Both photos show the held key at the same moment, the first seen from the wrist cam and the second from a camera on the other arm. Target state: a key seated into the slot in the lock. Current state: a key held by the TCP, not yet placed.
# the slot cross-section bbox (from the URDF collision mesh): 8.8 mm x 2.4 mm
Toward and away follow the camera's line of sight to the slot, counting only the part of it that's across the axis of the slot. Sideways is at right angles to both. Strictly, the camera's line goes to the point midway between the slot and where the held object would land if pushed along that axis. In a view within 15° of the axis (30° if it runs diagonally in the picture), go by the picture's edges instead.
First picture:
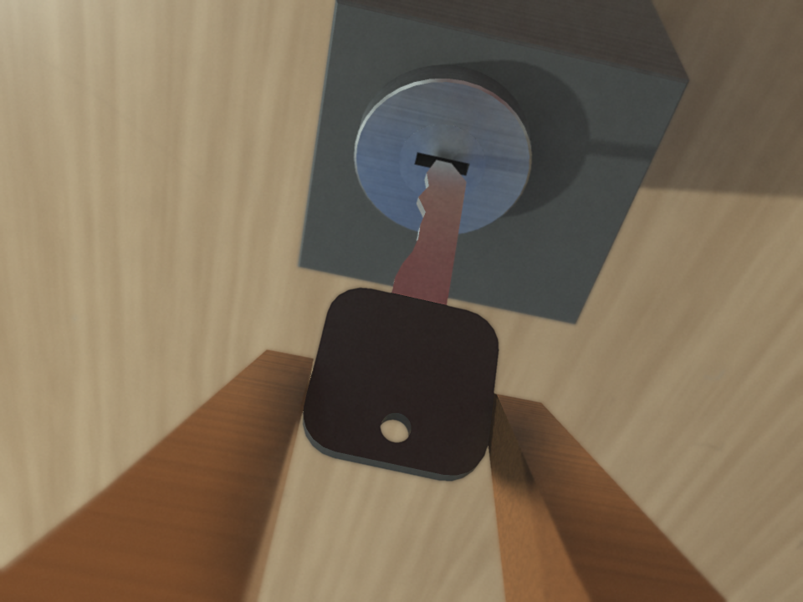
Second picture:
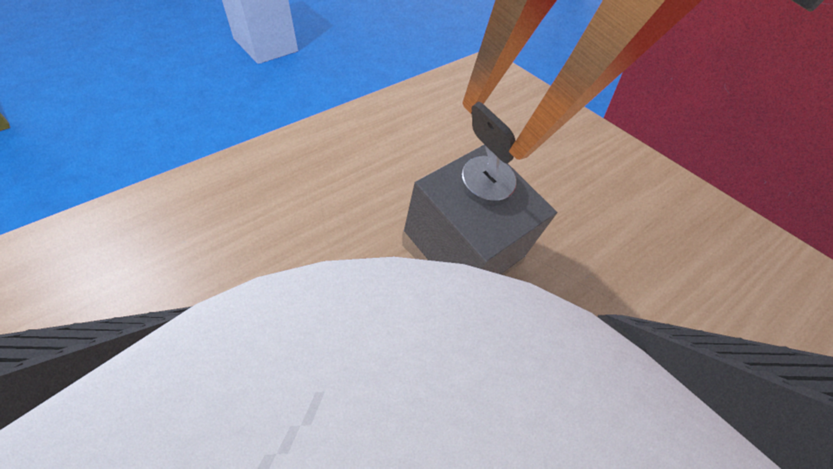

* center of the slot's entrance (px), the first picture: (441, 163)
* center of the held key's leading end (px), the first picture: (442, 165)
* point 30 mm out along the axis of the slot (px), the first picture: (432, 275)
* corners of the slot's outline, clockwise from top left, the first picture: (417, 151), (469, 163), (466, 175), (414, 164)
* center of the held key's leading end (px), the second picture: (491, 174)
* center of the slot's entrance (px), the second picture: (489, 177)
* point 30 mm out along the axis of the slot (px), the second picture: (507, 136)
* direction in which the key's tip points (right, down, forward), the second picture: [0.15, 0.33, 0.93]
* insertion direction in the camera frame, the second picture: [-0.14, 0.51, 0.85]
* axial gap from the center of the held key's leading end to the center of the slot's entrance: 1.7 mm
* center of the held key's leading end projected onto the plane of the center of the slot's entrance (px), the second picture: (490, 176)
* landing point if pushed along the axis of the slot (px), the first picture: (443, 160)
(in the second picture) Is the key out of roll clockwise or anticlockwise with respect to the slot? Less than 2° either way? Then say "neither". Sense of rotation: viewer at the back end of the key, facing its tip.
neither
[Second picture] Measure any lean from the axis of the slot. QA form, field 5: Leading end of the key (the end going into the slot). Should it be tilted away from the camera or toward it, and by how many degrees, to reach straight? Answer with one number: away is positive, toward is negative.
-17°
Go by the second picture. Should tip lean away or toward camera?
toward
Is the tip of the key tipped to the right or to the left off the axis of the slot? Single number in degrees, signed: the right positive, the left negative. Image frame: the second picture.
10
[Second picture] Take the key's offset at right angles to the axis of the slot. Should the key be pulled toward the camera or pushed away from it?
pulled
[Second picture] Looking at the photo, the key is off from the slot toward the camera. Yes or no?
No
